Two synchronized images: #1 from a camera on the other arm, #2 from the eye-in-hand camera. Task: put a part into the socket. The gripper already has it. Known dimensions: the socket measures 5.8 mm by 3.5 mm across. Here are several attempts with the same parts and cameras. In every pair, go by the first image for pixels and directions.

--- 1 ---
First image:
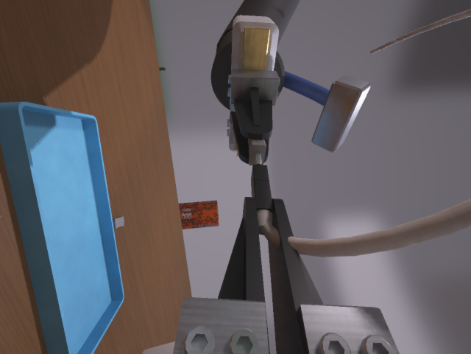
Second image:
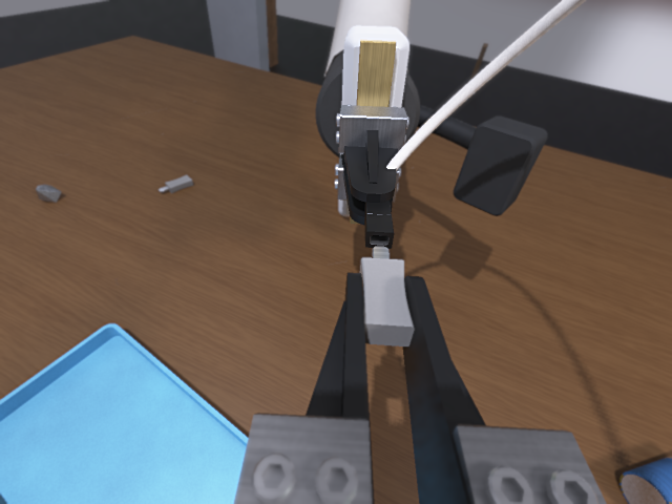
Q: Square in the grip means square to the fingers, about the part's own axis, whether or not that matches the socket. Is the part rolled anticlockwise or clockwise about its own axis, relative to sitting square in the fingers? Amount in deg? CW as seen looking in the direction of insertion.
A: anticlockwise, 1°
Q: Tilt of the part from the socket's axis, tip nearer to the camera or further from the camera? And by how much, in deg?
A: 0°
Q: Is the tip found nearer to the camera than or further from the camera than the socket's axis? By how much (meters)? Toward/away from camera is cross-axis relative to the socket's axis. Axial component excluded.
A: 0.000 m
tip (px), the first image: x=258, y=166

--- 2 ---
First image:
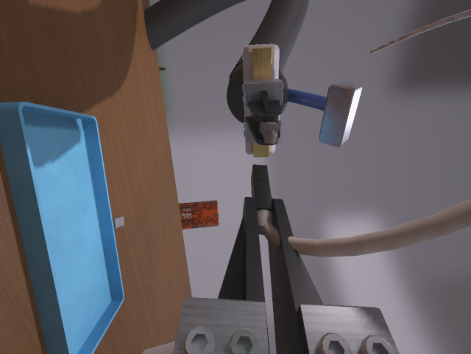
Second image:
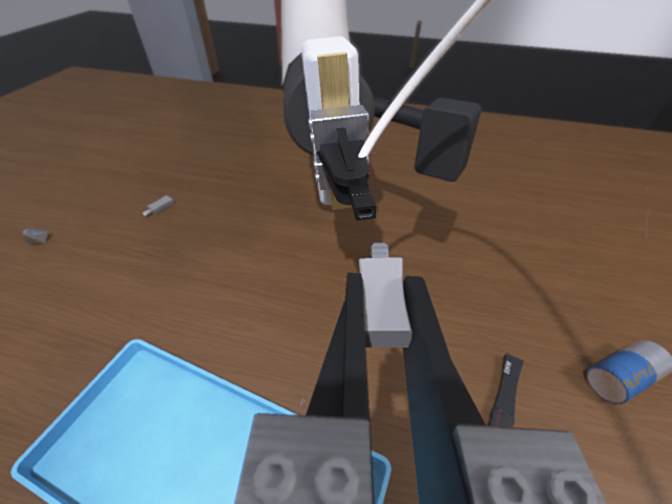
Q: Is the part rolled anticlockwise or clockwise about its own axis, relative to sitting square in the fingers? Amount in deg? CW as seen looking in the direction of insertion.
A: anticlockwise, 8°
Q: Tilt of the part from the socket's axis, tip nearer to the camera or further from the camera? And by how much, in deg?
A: nearer, 9°
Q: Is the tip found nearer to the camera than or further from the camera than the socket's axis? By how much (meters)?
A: further, 0.005 m
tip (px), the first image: x=274, y=139

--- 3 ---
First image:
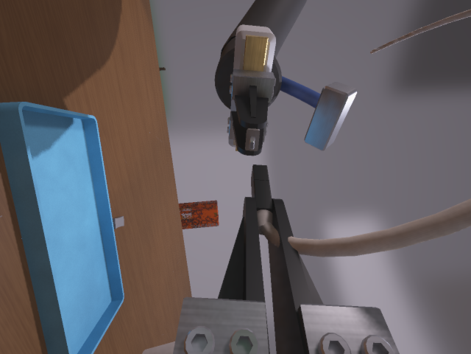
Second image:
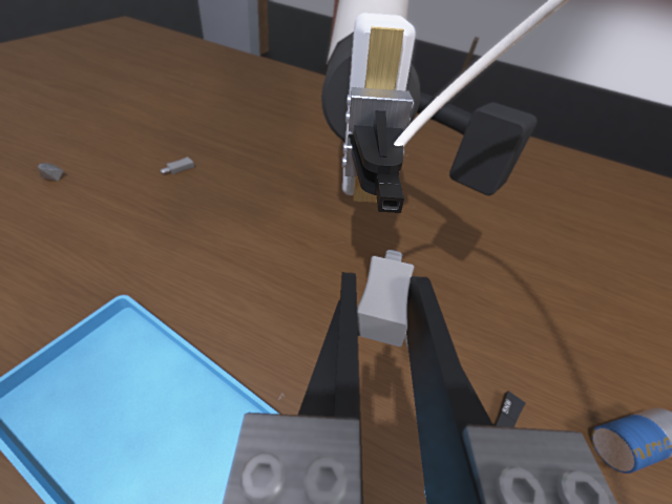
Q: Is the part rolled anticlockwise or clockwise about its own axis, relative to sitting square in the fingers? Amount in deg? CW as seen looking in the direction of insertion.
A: clockwise, 3°
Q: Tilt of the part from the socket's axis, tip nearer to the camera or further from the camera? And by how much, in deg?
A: nearer, 14°
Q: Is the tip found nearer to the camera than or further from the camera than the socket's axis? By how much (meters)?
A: 0.000 m
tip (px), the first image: x=251, y=145

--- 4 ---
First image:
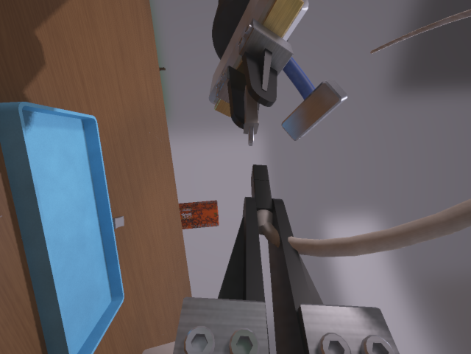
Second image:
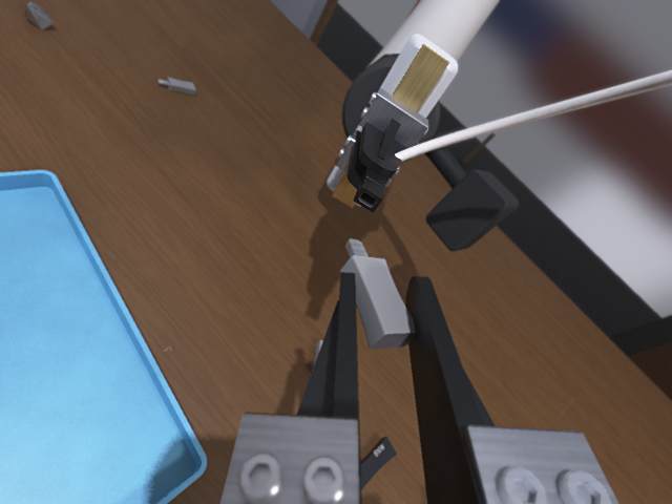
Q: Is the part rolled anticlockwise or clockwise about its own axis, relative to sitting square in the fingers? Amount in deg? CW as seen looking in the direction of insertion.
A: clockwise, 28°
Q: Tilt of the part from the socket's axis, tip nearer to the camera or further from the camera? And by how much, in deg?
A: further, 34°
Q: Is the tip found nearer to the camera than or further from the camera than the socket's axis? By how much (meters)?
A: 0.000 m
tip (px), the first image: x=250, y=144

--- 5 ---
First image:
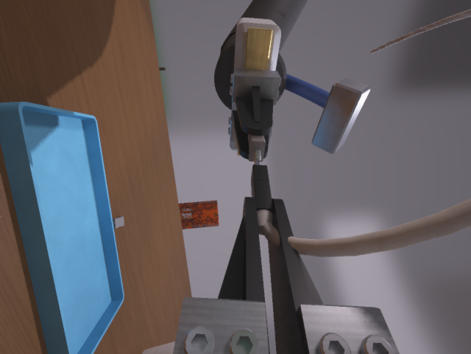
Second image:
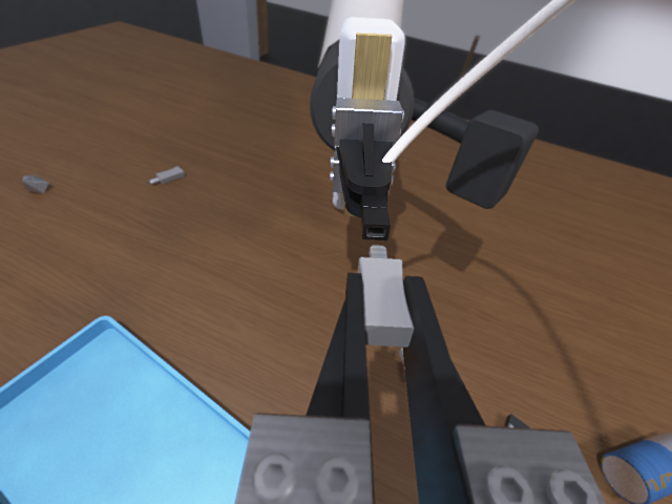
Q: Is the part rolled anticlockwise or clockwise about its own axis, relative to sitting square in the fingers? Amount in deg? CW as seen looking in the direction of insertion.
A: 0°
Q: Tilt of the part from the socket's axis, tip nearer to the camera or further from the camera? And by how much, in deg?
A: 0°
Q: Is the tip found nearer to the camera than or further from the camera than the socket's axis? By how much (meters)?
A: 0.000 m
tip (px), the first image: x=257, y=162
